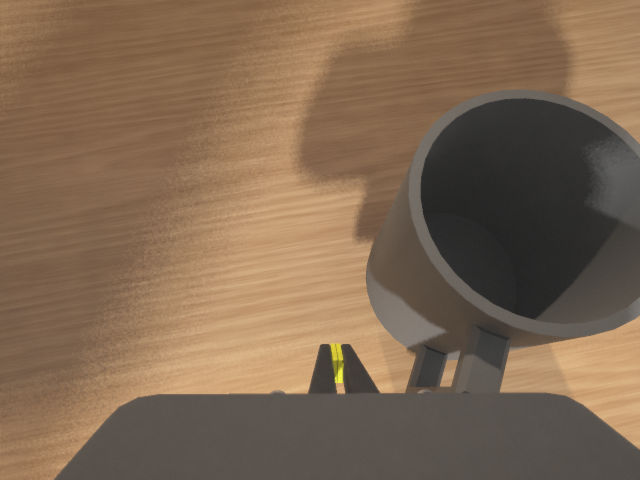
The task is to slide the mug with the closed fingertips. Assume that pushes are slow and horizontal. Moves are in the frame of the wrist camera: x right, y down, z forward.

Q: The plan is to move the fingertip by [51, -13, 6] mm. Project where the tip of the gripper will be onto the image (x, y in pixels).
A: [466, 315]

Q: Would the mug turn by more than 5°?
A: Yes.

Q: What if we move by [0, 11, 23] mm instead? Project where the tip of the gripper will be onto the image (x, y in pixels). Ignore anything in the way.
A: [333, 365]
